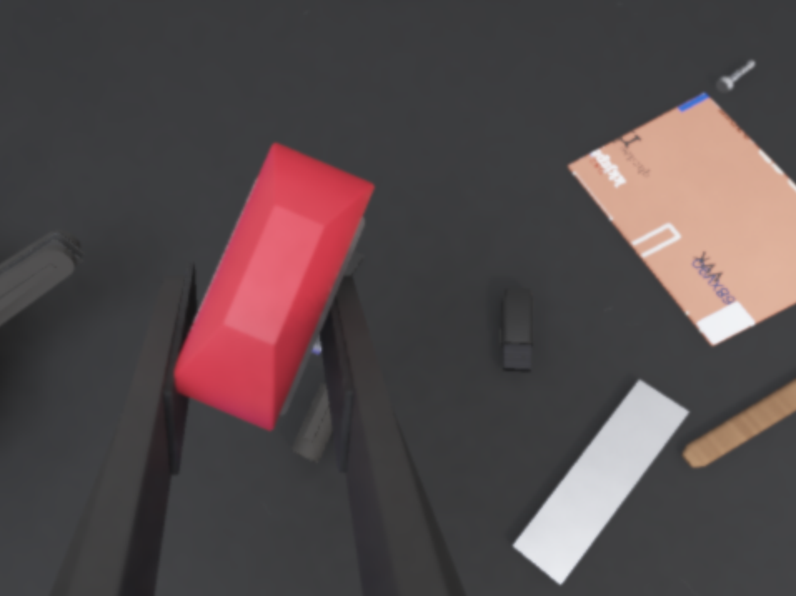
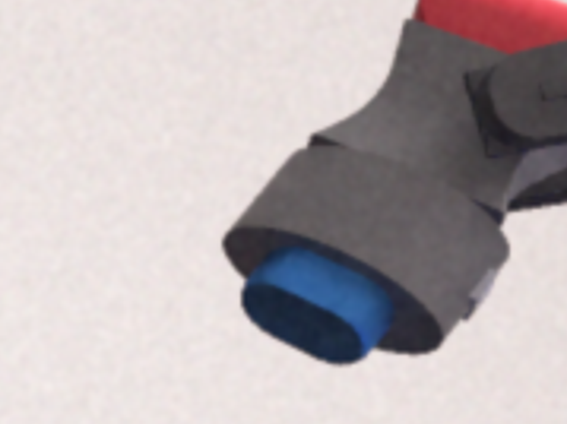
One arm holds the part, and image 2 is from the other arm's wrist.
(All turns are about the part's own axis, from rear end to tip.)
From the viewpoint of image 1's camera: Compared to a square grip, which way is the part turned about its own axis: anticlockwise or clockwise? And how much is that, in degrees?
Clockwise, 23 degrees
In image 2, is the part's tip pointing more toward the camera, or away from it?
Toward
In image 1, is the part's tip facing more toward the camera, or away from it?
Away
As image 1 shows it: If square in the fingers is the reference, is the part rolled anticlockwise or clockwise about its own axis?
Clockwise
